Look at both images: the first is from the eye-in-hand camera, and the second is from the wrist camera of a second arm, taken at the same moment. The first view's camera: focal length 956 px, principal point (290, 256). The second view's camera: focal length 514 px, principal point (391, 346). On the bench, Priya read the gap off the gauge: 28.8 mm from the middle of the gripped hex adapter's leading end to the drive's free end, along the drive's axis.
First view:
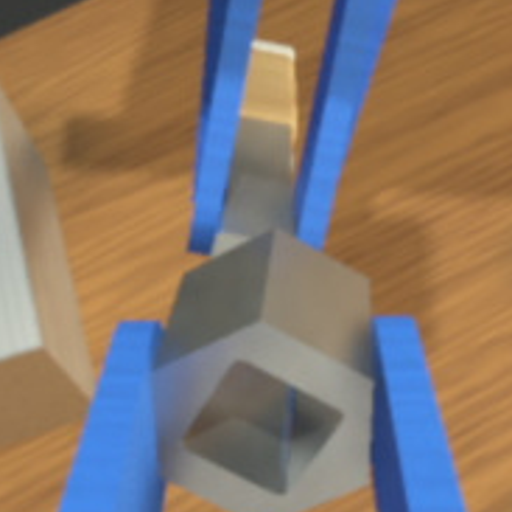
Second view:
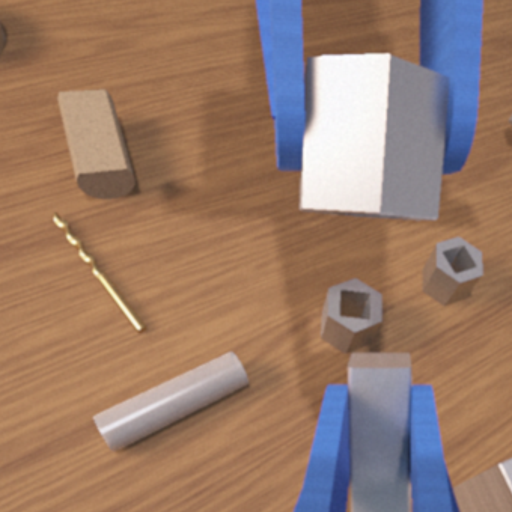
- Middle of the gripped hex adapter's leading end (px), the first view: (275, 321)
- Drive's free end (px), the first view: (249, 274)
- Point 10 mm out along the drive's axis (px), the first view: (248, 307)
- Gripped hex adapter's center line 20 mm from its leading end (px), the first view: (263, 416)
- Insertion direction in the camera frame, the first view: [-0.01, -0.46, 0.89]
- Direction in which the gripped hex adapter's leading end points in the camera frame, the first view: [0.05, -0.44, 0.90]
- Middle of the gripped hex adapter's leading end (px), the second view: (365, 215)
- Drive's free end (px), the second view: (380, 359)
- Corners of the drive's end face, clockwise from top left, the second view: (351, 352), (409, 352), (411, 367), (346, 367)
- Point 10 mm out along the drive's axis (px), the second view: (379, 312)
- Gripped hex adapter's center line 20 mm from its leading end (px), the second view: (372, 93)
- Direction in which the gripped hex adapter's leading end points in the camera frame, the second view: [-0.07, 0.97, 0.22]
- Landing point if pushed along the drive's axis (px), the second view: (367, 372)
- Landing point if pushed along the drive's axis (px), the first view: (276, 223)
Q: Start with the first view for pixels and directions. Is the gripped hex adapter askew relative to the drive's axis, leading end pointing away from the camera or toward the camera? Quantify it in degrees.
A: Away, 1°
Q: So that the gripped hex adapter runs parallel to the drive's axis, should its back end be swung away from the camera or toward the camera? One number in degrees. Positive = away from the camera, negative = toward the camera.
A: 1
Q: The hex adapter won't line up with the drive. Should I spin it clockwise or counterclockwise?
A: Spin it 18° counterclockwise.
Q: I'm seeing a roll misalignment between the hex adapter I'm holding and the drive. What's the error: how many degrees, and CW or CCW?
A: 18° CW
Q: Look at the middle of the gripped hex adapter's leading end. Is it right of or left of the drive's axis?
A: Right
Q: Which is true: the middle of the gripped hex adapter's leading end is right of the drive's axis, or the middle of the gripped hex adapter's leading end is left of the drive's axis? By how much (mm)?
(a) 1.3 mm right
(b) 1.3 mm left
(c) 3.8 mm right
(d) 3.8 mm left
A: c
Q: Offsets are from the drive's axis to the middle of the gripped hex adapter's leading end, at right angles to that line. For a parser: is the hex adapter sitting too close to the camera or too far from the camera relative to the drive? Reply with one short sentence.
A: It is too close to the camera.
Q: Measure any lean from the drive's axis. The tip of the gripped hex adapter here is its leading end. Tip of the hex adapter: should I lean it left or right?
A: Left.
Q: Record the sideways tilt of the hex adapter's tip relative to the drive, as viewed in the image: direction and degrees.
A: Right, 4°
